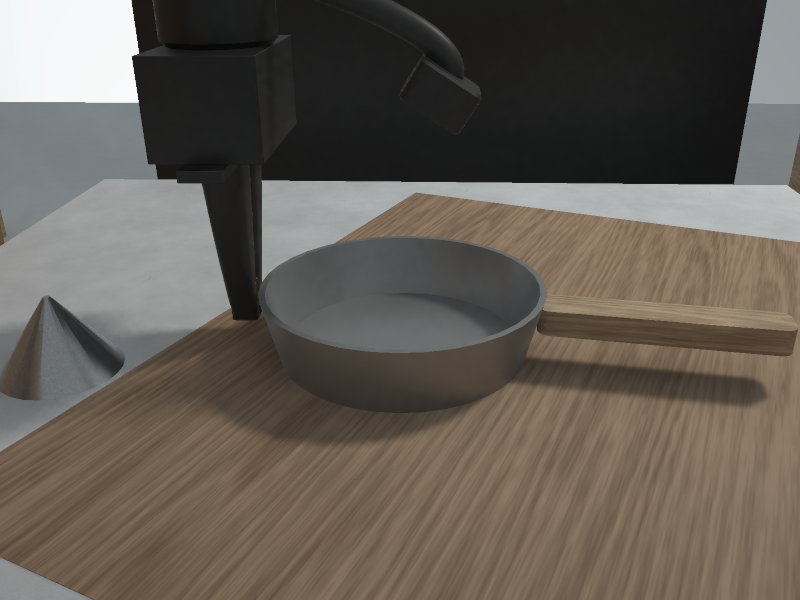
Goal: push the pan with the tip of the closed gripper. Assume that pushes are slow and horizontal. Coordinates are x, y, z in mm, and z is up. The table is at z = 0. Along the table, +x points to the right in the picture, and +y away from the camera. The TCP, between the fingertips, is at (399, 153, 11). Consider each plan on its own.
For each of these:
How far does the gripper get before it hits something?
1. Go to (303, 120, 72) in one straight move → All the way
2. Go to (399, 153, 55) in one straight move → All the way
